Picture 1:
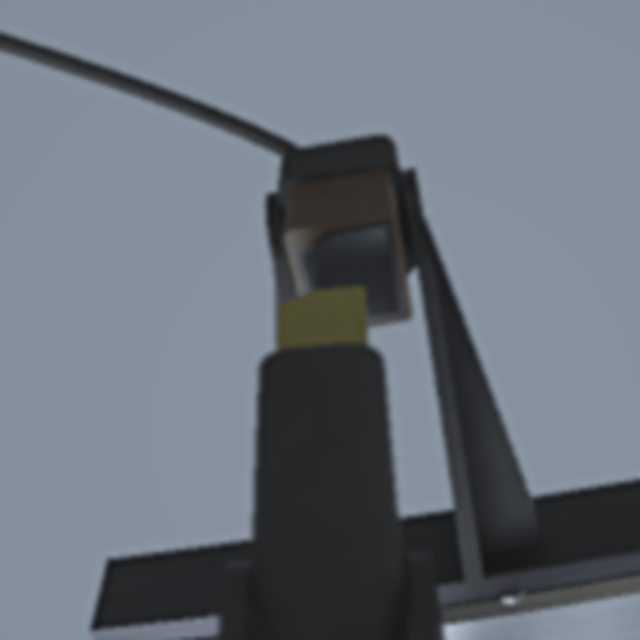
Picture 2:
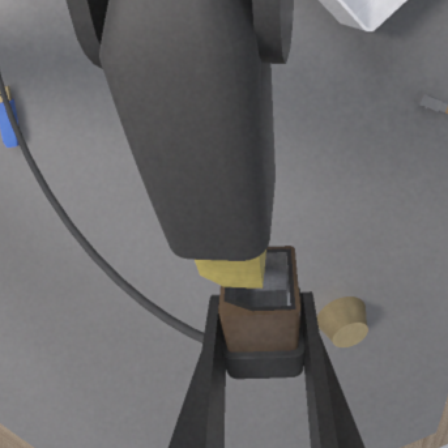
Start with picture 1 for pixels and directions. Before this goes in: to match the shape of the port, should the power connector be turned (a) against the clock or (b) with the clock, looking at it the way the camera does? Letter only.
a
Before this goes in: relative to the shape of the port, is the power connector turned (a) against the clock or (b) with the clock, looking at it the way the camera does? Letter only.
b
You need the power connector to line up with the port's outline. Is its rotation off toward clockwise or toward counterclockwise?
It's off toward clockwise.
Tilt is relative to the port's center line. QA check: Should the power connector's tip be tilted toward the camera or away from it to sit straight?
The tip should be tilted 9° away from the camera.
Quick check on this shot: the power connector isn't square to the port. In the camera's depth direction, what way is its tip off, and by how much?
Toward the camera, 9°
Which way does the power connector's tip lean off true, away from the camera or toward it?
Toward
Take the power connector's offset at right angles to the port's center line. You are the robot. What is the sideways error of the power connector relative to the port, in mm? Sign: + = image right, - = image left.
-3.5 mm
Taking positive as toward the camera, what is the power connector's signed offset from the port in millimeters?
-2.1 mm
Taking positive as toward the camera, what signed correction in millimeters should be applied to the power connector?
+2.1 mm
